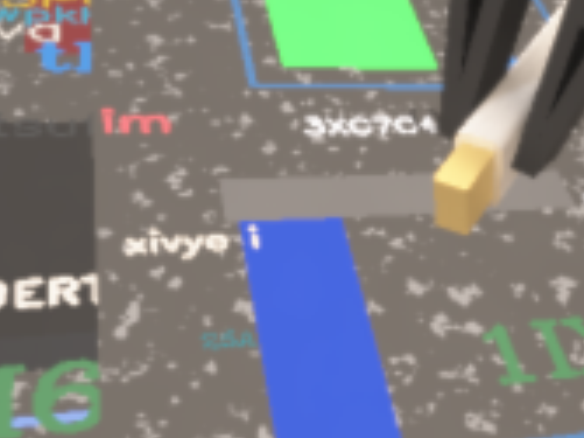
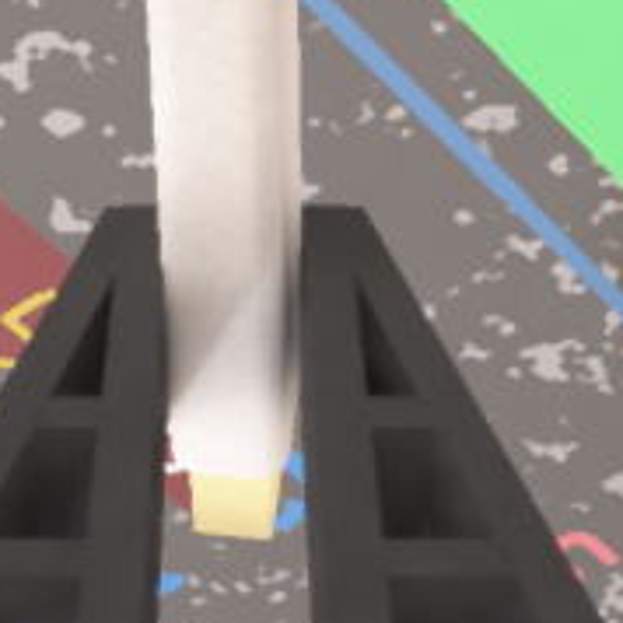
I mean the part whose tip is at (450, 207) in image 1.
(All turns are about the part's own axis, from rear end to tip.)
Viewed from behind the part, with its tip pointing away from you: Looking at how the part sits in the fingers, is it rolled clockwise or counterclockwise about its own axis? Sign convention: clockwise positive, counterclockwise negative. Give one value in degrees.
8

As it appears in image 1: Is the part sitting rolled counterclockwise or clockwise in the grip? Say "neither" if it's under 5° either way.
Counterclockwise

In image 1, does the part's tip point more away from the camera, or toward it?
Toward

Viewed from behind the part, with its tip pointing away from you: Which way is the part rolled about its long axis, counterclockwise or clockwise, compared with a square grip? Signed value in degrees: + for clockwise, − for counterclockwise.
8
